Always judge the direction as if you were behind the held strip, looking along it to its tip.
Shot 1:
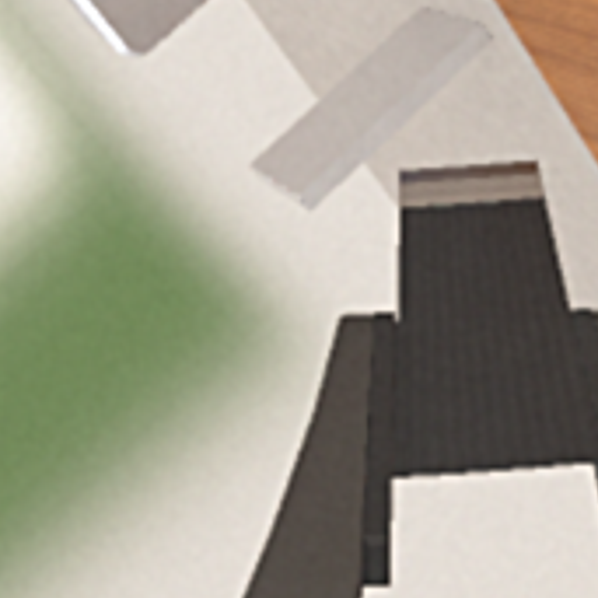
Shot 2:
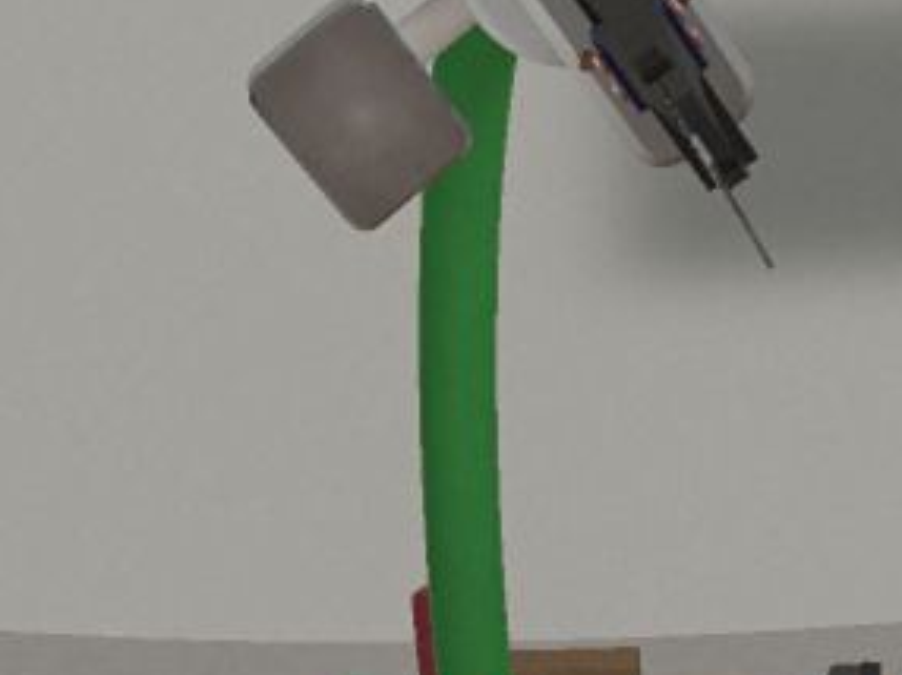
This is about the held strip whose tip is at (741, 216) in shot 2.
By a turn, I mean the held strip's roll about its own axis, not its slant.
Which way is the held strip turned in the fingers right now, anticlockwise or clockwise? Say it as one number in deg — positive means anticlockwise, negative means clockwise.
4.3
